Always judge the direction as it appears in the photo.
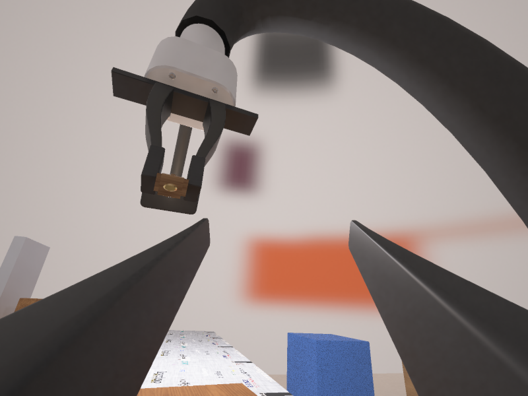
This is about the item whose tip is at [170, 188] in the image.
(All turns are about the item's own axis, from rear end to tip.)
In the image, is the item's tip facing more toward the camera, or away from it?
toward
